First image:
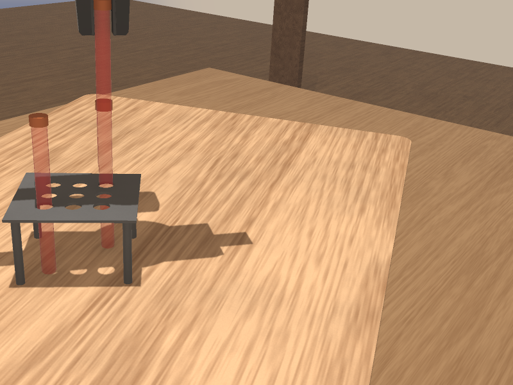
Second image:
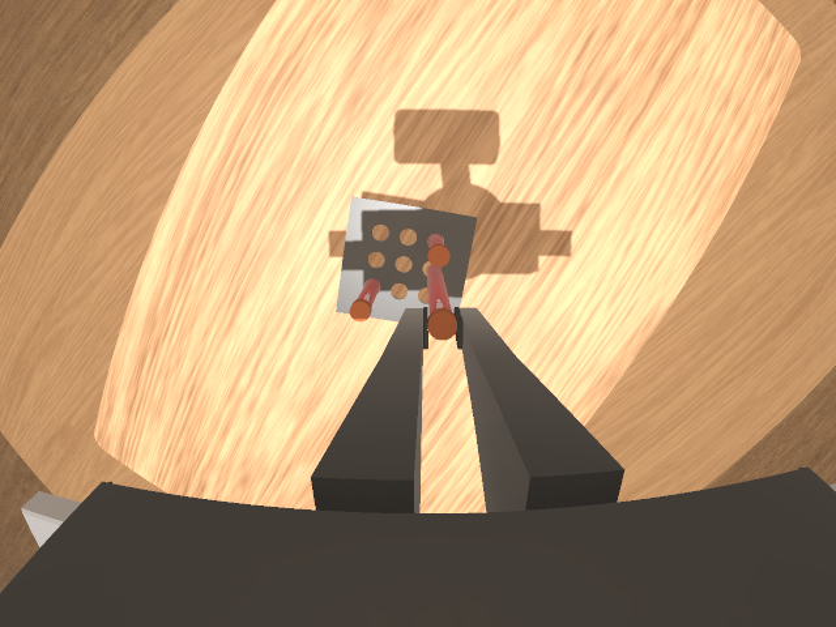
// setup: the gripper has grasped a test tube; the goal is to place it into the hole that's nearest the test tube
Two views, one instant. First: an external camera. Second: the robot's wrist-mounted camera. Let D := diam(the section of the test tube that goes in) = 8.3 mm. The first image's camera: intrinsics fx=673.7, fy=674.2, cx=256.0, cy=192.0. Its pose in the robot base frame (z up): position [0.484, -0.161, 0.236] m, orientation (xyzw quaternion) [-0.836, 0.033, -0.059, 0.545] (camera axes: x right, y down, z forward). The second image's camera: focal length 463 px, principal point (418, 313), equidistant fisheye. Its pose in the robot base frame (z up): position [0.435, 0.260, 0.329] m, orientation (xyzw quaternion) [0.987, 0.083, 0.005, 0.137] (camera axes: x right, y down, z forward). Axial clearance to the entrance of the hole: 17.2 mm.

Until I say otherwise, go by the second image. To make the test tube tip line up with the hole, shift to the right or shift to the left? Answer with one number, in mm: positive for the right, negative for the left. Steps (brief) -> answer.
Tip at (434, 271), hole at (431, 269)
Gap along the axis ≈ 17.2 mm
Pushed straight in, it lands at (433, 265)
Its miss has a component of 2.4 px to the right
Scale that way ≈ 1.75 px/mm
Offset = 2.4 / 1.75 = 1.4 mm
Answer: -1.4
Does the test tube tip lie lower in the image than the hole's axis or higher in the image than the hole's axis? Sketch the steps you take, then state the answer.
Tip at (434, 271), hole at (431, 269)
Gap along the axis ≈ 17.2 mm
Pushed straight in, it lands at (433, 265)
Its miss has a component of 3.4 px toward the top of the picture
Scale that way ≈ 1.72 px/mm
Offset = 3.4 / 1.72 = 2.0 mm
Answer: higher
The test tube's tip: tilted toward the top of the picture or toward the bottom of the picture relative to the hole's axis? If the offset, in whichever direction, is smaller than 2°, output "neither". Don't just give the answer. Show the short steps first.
Tip at (434, 271)
50 mm back along its center line: (437, 293)
If it were straight, that would be at (436, 292)
The difference has a component of 0.7 px toward the bottom of the picture
At about 2.27 px/mm, that's 0.7 / 2.27 = 0.3 mm
Its rear end leans asin(0.3 / 50) = 0° that way
Answer: neither
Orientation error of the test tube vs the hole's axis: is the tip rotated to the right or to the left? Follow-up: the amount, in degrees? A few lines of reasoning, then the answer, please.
Tip at (434, 271)
50 mm back along its center line: (437, 293)
If it were straight, that would be at (436, 292)
The difference has a component of 0.9 px to the right
At about 2.33 px/mm, that's 0.9 / 2.33 = 0.4 mm
Its rear end leans asin(0.4 / 50) = 0° that way
Answer: 0°
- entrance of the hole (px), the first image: (103, 195)
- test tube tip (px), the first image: (105, 166)
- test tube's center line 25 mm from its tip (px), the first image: (104, 126)
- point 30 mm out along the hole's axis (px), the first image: (102, 147)
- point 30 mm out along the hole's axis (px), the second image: (432, 279)
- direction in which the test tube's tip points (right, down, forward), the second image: [0.00, -0.28, 0.96]
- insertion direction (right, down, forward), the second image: [0.01, -0.27, 0.96]
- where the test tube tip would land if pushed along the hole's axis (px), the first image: (106, 193)
